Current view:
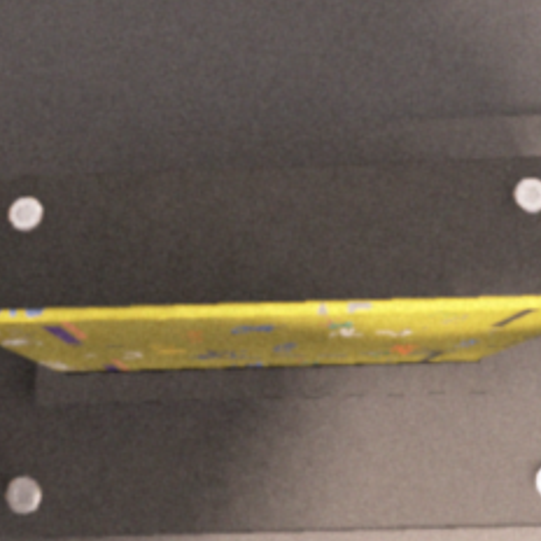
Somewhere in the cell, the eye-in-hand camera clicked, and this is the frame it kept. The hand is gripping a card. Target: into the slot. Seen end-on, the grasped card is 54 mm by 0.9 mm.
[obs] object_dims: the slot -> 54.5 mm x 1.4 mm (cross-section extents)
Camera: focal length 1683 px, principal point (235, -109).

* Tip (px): (268, 361)
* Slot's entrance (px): (270, 362)
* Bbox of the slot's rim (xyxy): [71, 351, 472, 374]
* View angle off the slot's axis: 4°
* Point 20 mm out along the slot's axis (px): (260, 359)
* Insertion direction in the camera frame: [0.08, 0.29, 0.95]
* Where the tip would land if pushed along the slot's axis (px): (269, 362)
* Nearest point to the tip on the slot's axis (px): (268, 362)
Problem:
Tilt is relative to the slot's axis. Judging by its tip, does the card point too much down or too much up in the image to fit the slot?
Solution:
down
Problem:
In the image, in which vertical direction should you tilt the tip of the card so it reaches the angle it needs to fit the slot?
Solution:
Up
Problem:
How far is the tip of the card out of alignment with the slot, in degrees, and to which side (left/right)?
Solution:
5 degrees, left
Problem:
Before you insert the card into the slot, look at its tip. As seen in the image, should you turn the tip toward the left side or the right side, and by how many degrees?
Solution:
The right side, 5 degrees
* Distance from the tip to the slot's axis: 0.1 mm
